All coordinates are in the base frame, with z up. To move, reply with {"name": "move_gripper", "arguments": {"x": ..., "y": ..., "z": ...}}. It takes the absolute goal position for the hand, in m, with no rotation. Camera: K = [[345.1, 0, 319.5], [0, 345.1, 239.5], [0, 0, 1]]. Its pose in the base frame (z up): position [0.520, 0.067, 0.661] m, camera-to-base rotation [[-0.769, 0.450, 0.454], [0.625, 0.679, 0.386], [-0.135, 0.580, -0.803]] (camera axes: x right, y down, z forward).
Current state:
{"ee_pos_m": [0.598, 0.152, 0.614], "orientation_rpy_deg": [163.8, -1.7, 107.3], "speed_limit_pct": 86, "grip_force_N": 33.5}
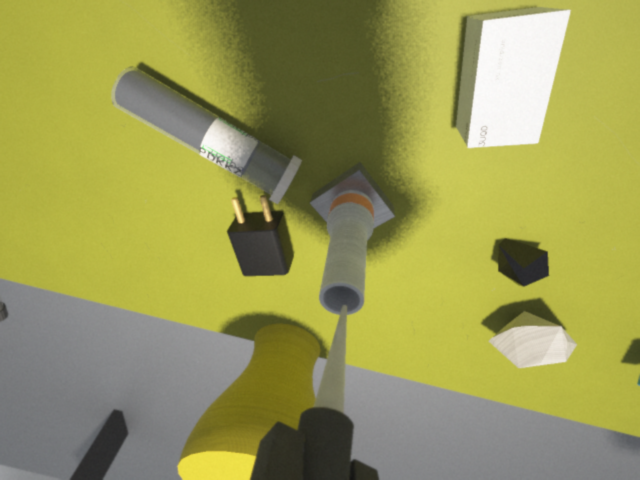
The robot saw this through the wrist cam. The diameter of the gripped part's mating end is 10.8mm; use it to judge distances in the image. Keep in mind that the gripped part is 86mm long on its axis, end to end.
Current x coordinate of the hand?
0.598 m
